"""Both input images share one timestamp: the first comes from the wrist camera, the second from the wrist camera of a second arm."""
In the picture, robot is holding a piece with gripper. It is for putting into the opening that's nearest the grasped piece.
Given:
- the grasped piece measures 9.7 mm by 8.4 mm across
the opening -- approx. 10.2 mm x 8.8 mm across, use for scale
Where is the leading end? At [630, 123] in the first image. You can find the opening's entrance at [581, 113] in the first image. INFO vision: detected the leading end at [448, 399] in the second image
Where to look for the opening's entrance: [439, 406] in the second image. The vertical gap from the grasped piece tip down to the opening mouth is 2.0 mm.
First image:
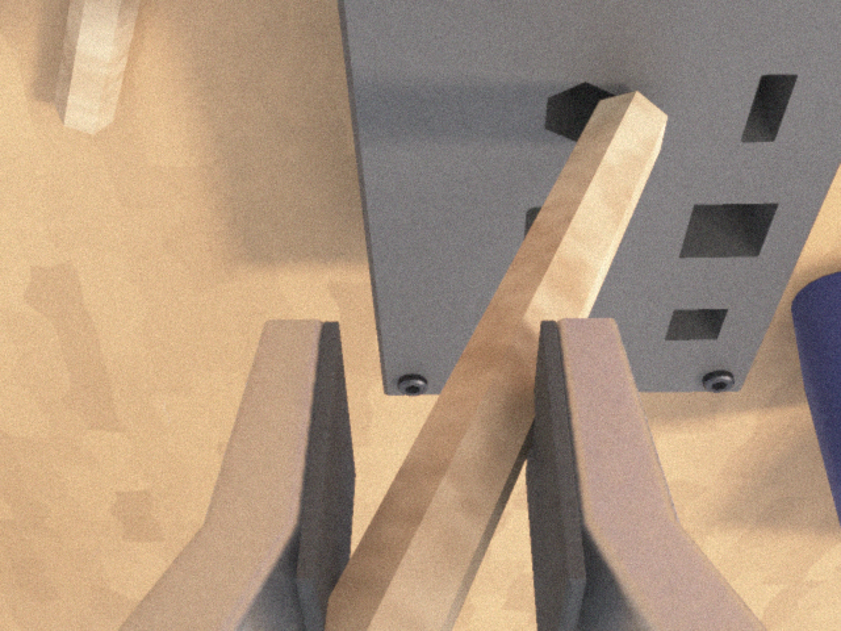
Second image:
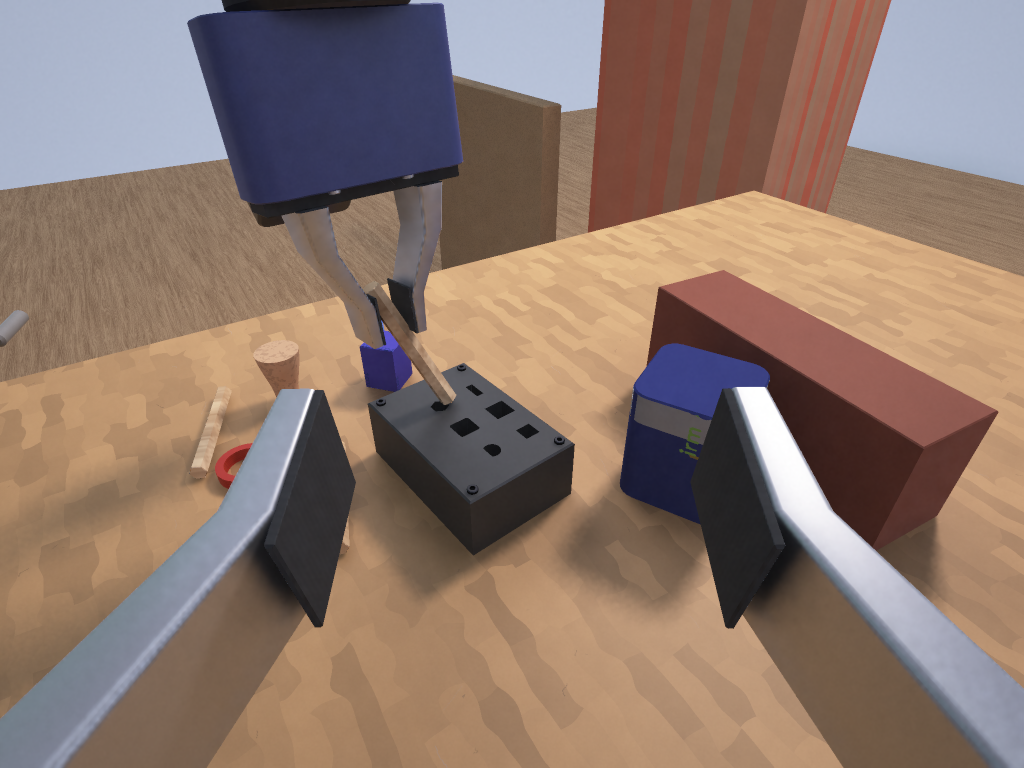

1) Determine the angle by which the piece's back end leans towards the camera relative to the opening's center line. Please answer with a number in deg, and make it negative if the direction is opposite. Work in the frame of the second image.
2

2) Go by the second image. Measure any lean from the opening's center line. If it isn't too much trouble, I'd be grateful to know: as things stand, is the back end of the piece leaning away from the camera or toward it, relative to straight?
Toward

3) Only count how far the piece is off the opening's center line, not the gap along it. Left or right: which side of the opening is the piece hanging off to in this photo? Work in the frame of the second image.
right

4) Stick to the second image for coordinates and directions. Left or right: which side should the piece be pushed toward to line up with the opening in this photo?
left

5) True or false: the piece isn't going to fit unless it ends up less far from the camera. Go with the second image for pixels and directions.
True

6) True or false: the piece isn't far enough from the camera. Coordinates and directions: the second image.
False

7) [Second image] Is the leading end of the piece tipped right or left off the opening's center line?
Right

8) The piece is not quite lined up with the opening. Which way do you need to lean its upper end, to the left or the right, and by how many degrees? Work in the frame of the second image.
To the right, 25°

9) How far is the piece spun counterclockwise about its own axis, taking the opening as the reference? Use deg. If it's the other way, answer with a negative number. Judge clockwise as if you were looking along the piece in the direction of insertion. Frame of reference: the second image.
-1

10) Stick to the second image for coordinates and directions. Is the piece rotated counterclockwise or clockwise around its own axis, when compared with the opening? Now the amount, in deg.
1 degree clockwise
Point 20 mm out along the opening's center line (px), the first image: [597, 235]
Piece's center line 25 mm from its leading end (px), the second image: [426, 366]
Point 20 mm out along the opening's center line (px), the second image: [437, 375]
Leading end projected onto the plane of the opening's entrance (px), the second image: [449, 401]
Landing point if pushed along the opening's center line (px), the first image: [628, 112]
